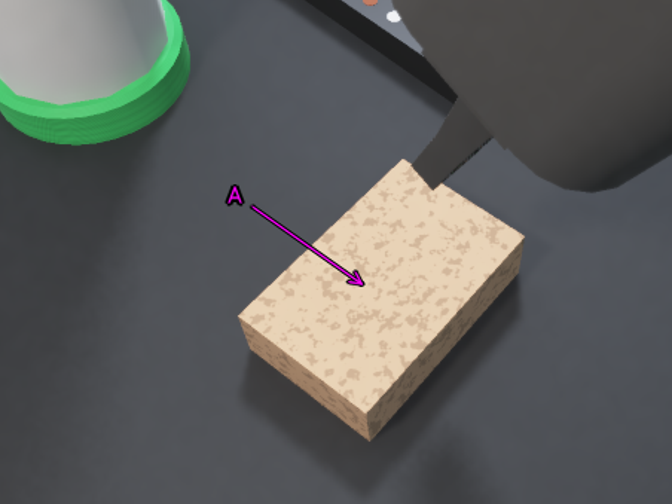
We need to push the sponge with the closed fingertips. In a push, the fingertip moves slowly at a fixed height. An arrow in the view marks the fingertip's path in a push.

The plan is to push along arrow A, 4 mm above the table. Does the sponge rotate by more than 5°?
No.
